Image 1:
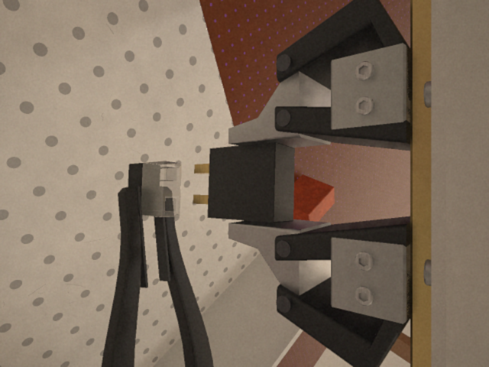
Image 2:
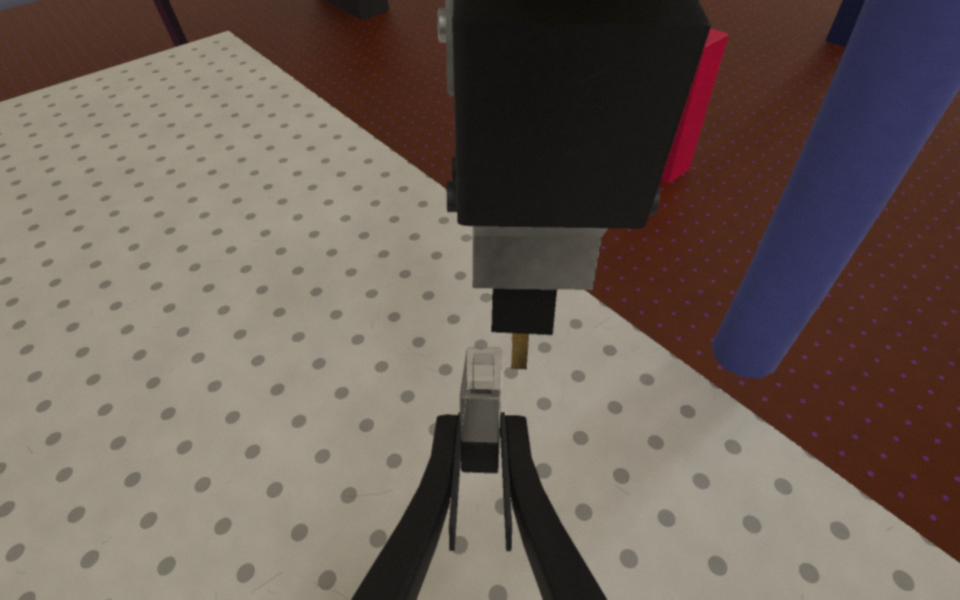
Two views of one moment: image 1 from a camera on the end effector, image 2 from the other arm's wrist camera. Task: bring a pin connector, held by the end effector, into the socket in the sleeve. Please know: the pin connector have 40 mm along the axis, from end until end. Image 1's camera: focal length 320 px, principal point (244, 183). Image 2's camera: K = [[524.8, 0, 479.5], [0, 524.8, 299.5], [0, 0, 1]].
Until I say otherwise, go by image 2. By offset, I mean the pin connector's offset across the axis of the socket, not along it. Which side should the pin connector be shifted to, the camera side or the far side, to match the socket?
The camera side, 2 mm.

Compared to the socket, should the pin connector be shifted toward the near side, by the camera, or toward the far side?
Toward the near side, 2 mm.

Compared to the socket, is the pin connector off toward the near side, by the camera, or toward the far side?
Toward the far side, 2 mm.

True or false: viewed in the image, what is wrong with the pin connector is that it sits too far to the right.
True

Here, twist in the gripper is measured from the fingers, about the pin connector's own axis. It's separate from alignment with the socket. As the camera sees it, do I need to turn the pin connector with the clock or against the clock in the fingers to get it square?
against
